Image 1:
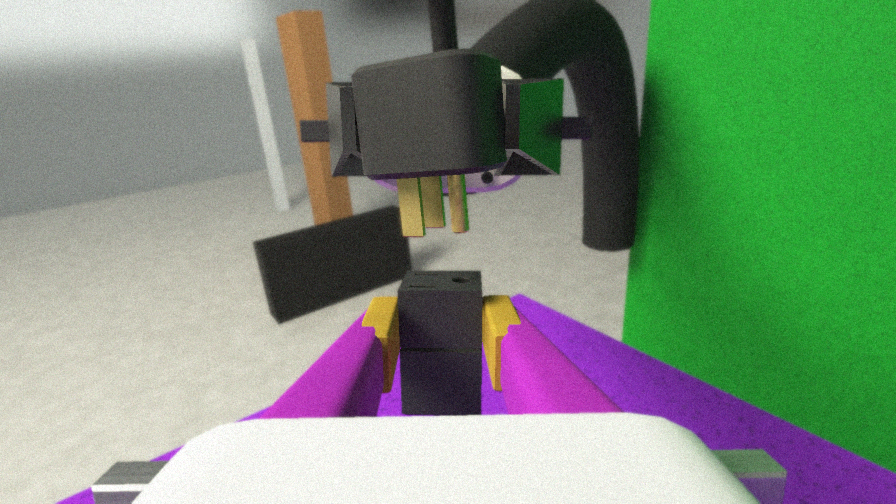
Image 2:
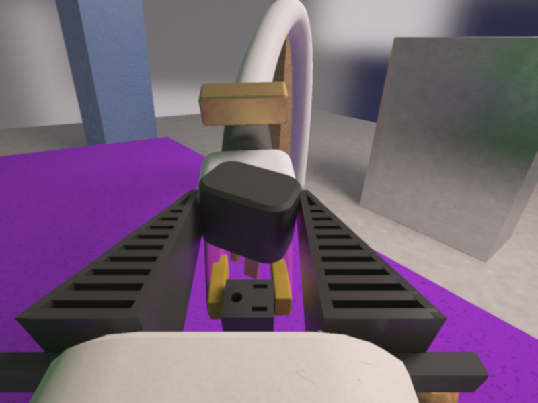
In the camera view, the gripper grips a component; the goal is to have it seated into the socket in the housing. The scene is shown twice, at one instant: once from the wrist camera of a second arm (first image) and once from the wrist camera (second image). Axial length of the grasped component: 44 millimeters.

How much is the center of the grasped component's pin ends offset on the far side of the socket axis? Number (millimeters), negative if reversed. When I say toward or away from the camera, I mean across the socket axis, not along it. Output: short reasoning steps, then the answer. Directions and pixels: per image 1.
Image 1: tip at [441, 232], socket at [442, 279]
Image 2: tip at [246, 262], socket at [248, 297]
Let g be the gap along the axis, d the offset away from image 1's camera, and s the offset to the right in image 1
s ≈ 0.1 mm
In image 1 it looks 13.3 mm out along the axis: 0.96 g + 0.28 d = 13.3
In image 2 it looks 15.2 mm out along the axis: 0.6 g - 0.8 d + 0.04 s = 15.2
Solving: g = 15.9 mm, d = -7.1 mm
Answer: -7.1
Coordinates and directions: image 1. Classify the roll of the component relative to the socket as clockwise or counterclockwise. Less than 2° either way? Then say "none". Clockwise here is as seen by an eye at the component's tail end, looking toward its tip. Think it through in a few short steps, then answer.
Across its tip, its midline runs from [416, 232] to [468, 231]
Matched to the socket, that would run from [412, 234] to [470, 229]
So it's rolled about 22° clockwise
Answer: clockwise
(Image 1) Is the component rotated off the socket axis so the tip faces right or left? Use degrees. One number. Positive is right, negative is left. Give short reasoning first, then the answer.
Tip at [441, 232]
30 mm back along its center line: [430, 120]
If it were straight, that would be at [440, 120]
The difference has a component of 9.3 px left
At about 3.78 px/mm, that's 9.3 / 3.78 = 2.5 mm
Its tail end leans asin(2.5 / 30) = 5° that way, so its tip points right
Answer: 5
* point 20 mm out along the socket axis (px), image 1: [441, 213]
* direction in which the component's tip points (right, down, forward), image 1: [0.09, 0.97, 0.23]
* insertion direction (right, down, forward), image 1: [0.01, 0.97, 0.23]
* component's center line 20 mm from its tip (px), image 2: [248, 230]
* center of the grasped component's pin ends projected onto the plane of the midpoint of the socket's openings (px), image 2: [248, 285]
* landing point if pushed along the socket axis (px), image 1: [442, 286]
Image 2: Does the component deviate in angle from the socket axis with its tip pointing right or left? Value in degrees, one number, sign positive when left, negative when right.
5
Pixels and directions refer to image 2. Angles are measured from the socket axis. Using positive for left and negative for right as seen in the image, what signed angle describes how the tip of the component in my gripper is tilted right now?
5°
